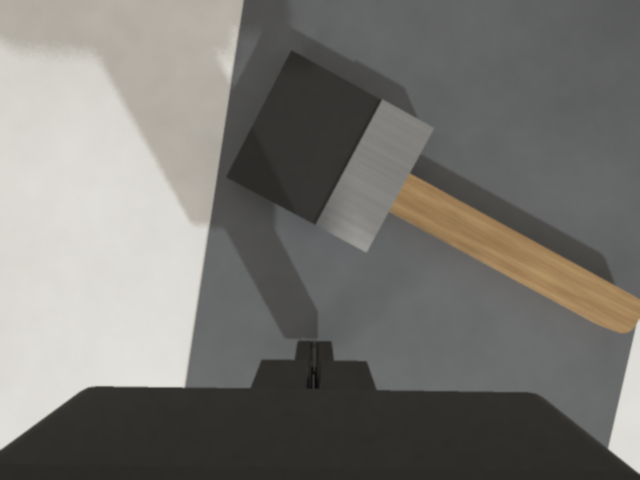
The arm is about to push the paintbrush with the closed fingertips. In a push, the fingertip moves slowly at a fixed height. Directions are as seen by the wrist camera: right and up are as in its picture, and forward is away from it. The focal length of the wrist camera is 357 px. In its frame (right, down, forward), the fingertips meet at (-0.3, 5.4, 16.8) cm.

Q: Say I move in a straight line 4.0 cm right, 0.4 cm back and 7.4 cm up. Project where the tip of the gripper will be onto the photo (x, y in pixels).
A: (400, 198)

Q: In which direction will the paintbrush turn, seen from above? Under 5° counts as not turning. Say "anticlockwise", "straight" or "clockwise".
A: straight
